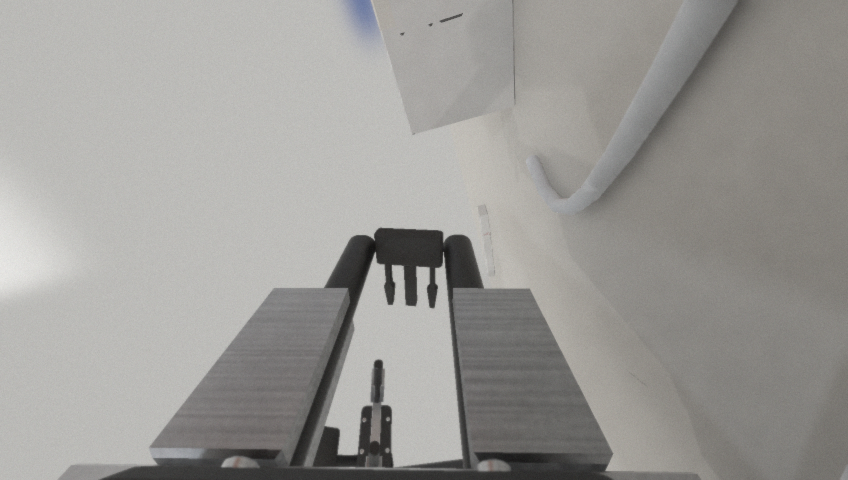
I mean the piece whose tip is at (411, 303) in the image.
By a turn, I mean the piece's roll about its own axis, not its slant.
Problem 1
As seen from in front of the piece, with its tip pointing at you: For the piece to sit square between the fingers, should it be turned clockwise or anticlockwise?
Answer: Clockwise

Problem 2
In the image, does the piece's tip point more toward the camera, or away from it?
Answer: Away

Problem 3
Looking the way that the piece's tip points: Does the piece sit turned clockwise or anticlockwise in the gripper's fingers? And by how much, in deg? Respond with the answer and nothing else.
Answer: Clockwise, 7 deg
